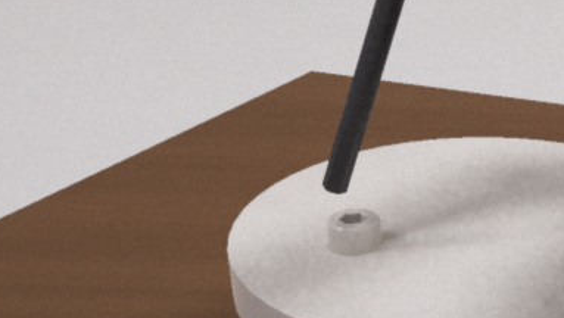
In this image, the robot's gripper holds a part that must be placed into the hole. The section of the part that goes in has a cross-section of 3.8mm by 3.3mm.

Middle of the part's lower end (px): [333, 189]
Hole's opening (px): [353, 217]
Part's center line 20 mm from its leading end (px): [371, 62]
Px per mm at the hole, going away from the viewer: 2.7
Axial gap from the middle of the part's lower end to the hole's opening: 6.3 mm
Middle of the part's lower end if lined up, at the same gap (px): [350, 179]
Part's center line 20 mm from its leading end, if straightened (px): [323, 57]
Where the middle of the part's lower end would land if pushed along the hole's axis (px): [336, 228]
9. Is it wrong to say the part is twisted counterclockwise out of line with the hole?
Yes
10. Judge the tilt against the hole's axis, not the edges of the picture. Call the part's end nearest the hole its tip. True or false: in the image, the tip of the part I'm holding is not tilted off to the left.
False
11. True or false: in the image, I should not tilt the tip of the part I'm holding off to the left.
True
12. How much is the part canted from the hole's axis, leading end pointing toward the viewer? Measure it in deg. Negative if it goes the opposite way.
0
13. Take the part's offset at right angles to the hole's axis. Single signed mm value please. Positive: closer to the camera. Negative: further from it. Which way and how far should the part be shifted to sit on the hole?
-3.4
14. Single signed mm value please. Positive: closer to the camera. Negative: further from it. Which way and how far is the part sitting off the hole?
3.4
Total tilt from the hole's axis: 19°
